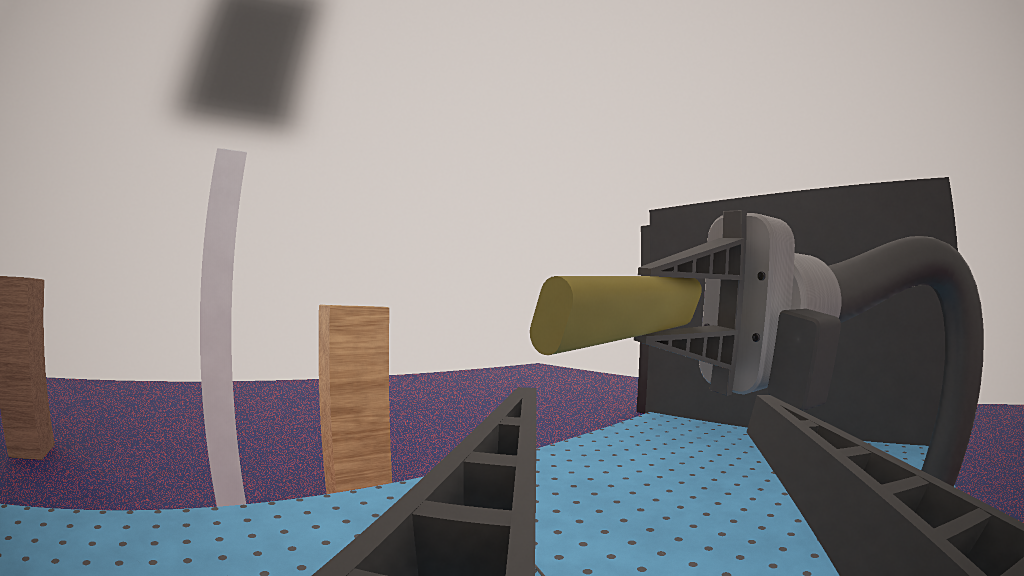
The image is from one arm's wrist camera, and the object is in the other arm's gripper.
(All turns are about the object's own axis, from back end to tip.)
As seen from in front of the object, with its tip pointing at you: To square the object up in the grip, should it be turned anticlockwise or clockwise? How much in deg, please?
18° anticlockwise

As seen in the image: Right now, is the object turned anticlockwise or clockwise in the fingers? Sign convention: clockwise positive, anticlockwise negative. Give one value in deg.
18

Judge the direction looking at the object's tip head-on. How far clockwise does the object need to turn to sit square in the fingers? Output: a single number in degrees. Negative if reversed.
-18
